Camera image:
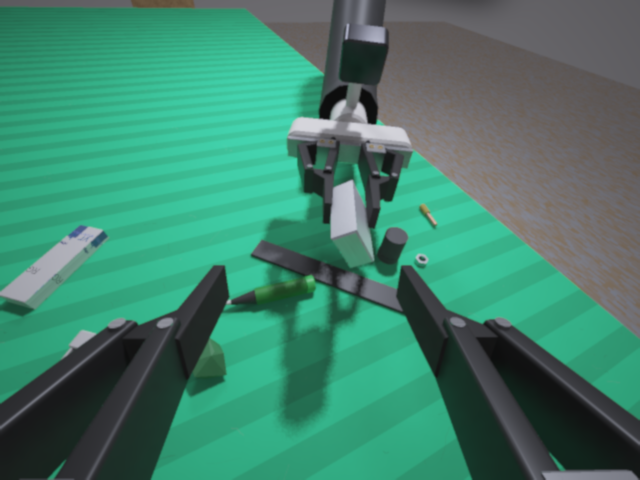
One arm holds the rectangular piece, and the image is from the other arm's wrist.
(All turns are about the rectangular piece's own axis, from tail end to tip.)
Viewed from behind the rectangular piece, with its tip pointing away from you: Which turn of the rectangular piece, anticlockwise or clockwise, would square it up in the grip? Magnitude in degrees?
32 degrees anticlockwise
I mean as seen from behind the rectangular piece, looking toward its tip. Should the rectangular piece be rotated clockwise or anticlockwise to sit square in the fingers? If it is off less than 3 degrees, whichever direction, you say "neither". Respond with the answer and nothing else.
Anticlockwise
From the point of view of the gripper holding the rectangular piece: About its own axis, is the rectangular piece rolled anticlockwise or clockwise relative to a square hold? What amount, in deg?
32 degrees clockwise
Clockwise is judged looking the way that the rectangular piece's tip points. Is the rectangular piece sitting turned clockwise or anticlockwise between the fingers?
Clockwise
